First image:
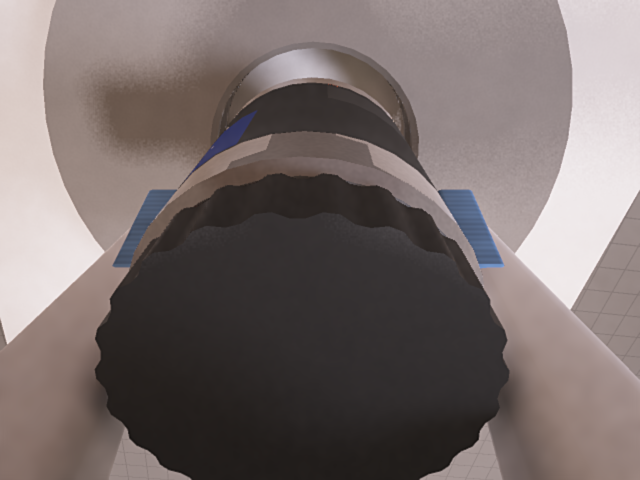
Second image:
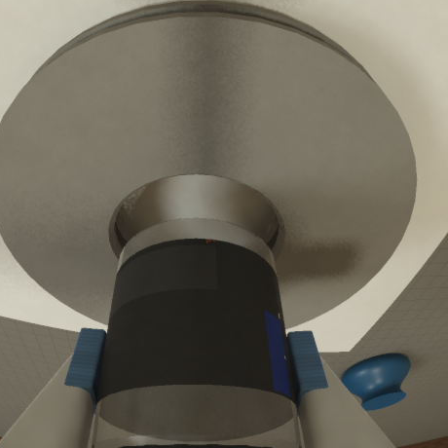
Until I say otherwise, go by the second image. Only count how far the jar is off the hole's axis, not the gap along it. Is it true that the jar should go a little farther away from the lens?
Yes
